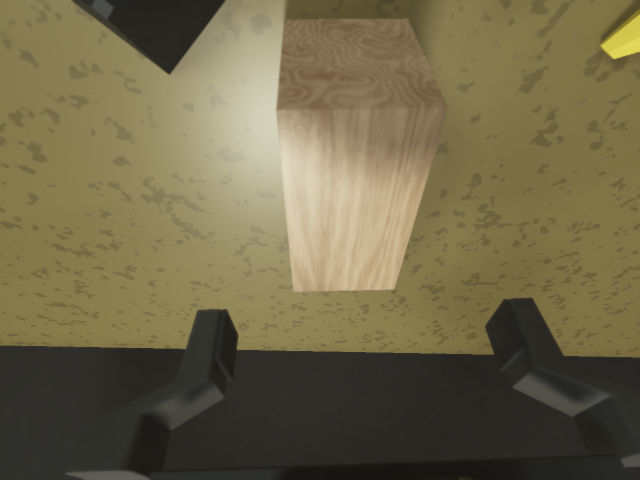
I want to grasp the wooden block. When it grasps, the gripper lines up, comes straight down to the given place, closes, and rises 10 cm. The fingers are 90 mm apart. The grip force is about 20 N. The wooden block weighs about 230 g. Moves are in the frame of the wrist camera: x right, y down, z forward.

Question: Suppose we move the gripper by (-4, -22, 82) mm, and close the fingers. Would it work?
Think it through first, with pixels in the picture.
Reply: Open fingertips: (259, 250) and (417, 244)
Their height above the table: 41 mm
Way in: clear.
The fingers overlap it by 29 mm from their tips.
Width at the pads: 52 mm
Once gripped, the pads press on it head-on.
Weight: about 230 g
Center of mass: (344, 169), 50 mm horizontally from the middle of where it's gripped
The pads can hold that.
Answer: Yes
